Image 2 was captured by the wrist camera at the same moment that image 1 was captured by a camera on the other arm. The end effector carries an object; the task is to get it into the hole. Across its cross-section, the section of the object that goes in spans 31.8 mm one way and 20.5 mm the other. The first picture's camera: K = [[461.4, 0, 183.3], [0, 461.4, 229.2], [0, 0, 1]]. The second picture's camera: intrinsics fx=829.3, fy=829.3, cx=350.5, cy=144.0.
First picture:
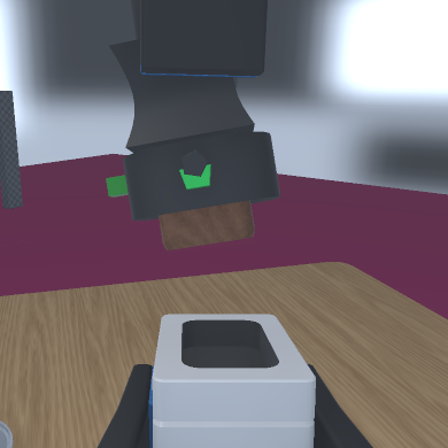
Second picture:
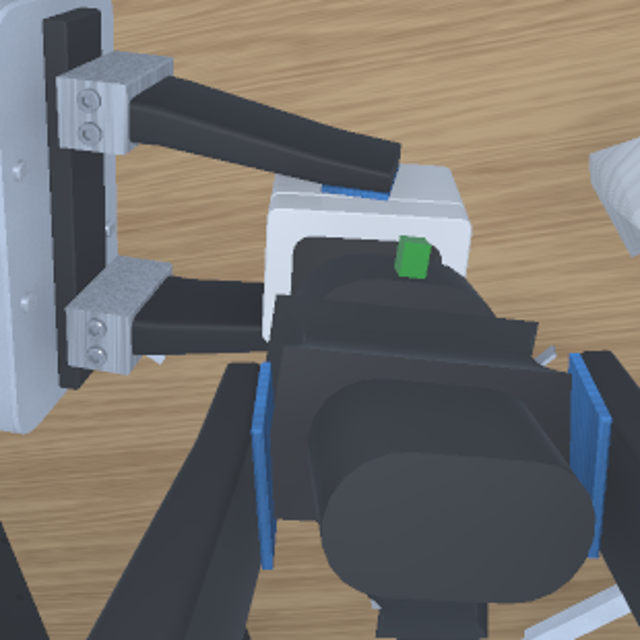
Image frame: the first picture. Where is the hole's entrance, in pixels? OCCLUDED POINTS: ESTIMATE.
(225, 340)
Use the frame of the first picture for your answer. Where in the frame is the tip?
(212, 240)
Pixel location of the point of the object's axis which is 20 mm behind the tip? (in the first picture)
(199, 160)
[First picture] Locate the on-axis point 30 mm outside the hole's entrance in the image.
(226, 222)
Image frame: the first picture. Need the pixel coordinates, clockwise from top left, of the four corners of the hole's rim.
(181, 320), (258, 320), (283, 368), (181, 368)
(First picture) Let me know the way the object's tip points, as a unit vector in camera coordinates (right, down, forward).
[0.16, 0.99, 0.01]
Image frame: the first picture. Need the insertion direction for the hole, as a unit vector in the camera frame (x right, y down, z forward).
[0.00, 0.99, 0.12]
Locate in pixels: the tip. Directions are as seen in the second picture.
(375, 330)
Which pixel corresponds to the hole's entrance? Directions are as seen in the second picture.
(365, 283)
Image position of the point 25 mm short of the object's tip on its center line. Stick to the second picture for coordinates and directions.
(401, 389)
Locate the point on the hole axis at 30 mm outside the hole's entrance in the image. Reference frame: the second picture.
(370, 359)
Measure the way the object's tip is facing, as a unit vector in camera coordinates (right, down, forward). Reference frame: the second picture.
[-0.14, -0.17, 0.98]
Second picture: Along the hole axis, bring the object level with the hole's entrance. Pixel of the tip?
(370, 270)
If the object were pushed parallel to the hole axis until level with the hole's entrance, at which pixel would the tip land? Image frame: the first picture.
(211, 339)
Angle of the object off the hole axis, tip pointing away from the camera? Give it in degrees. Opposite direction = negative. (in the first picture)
-6
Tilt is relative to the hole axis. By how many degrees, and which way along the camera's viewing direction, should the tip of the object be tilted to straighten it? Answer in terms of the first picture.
6° away from the camera
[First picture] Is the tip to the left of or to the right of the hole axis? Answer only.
left
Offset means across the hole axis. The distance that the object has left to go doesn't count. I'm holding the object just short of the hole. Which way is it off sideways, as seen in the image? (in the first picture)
Left.
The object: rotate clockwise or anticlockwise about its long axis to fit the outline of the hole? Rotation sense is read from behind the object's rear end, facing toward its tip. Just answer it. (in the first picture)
anticlockwise
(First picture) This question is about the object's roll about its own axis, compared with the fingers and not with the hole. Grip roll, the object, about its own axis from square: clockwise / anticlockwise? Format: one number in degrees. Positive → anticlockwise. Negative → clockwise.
-11
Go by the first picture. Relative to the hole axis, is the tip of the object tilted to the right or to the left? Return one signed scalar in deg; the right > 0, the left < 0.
10
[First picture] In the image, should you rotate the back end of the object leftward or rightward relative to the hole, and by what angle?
Rightward, 10°
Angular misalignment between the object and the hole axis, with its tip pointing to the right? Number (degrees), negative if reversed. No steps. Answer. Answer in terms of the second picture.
-8
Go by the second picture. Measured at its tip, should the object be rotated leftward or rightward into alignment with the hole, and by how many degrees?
Rightward, 8°
